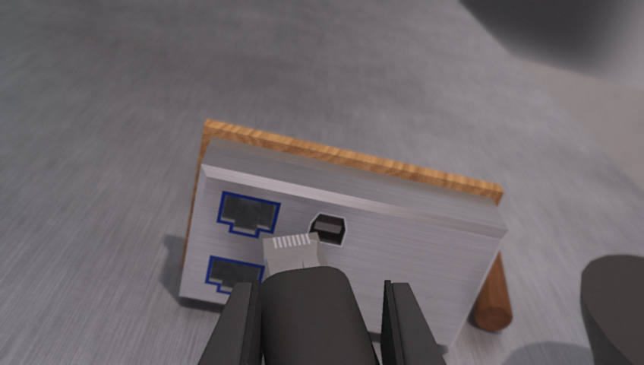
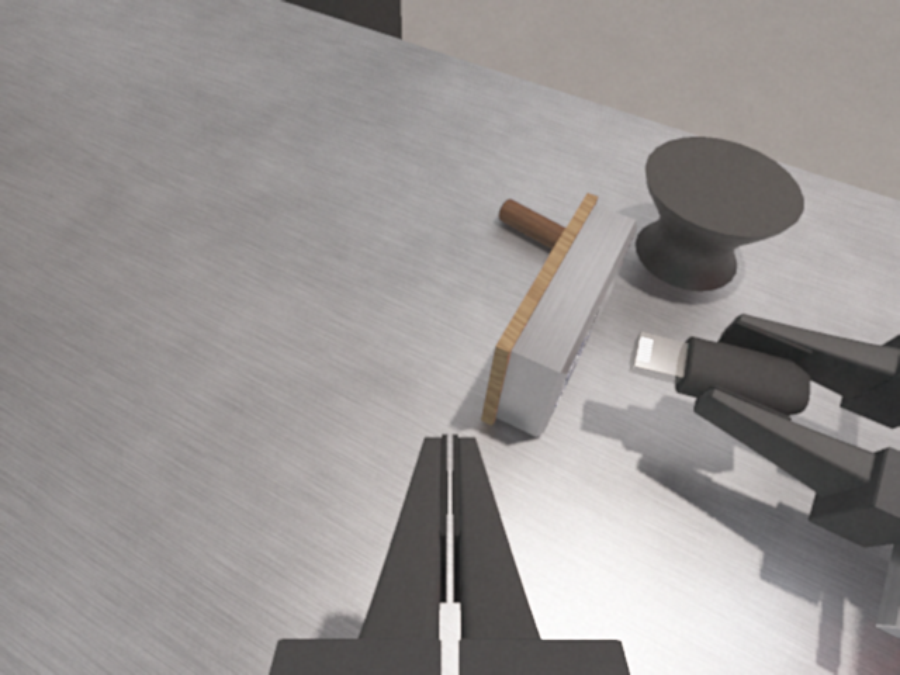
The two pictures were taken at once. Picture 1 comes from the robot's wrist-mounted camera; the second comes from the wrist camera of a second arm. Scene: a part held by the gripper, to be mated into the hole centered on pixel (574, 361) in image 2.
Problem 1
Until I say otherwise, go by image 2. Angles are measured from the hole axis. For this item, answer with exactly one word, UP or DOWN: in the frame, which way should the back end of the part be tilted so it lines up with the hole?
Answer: DOWN
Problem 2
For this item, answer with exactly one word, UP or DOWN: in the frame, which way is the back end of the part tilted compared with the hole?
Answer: UP
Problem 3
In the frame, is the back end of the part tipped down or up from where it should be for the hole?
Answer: up
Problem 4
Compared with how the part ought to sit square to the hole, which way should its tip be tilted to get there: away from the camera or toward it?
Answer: Away from the camera
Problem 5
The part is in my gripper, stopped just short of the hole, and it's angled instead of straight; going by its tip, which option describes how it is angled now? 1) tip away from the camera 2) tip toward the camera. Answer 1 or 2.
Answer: 2
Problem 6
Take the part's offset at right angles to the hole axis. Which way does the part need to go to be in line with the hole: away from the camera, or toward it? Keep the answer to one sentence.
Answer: It needs to go toward the camera.
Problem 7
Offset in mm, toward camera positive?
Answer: -3.6 mm
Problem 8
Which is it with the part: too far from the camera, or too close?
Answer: Too far from the camera, 3.6 mm.
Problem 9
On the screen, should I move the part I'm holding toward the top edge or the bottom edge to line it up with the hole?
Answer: bottom
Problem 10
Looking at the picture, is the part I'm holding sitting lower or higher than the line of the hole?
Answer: higher
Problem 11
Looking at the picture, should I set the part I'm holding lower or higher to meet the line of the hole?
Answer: lower
